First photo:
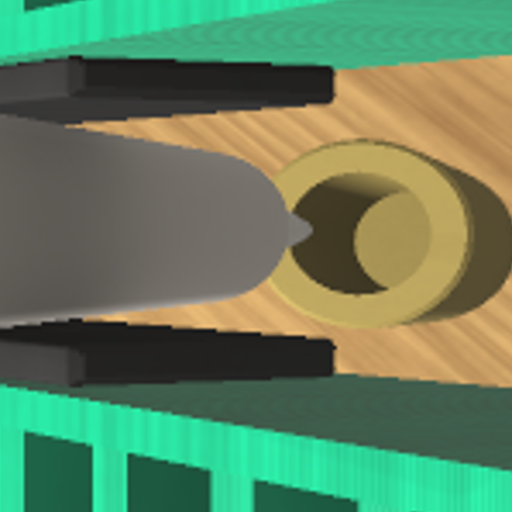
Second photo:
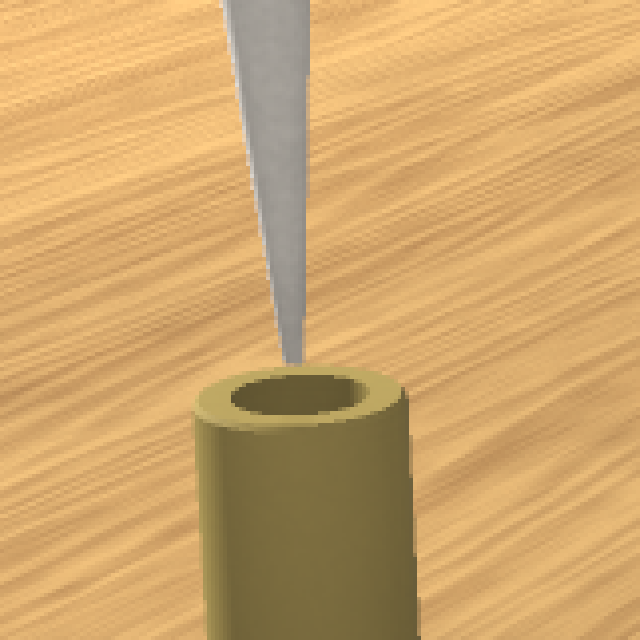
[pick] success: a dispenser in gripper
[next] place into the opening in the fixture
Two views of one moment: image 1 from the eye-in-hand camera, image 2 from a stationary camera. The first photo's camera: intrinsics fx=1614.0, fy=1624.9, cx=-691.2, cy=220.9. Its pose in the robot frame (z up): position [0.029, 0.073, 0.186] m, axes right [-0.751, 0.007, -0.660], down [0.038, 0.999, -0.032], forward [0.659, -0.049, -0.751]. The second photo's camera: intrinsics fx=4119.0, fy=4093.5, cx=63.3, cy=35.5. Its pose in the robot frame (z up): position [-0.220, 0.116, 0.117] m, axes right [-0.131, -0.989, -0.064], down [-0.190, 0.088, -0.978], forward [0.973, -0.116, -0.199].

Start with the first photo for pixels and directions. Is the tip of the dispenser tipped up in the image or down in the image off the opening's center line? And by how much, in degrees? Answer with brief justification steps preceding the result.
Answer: Tip at (301, 229)
50 mm back along its center line: (130, 224)
If it were straight, that would be at (128, 204)
The difference has a component of 20.1 px down in the image
At about 17.56 px/mm, that's 20.1 / 17.56 = 1.1 mm
Its back end leans asin(1.1 / 50) = 1° that way, so its tip points up in the image
Answer: 1 deg up
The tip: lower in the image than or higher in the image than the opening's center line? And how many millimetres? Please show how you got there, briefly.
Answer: Tip at (301, 229), opening at (357, 233)
Gap along the axis ≈ 1.3 mm
Pushed straight in, it lands at (304, 230)
Its miss has a component of 4.2 px up in the image
Scale that way ≈ 12.52 px/mm
Offset = 4.2 / 12.52 = 0.3 mm
Answer: 0.3 mm higher
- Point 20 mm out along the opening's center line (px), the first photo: (308, 225)
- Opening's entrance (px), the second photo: (299, 394)
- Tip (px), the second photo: (294, 363)
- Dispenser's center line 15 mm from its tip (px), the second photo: (277, 157)
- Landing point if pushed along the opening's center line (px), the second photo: (295, 380)
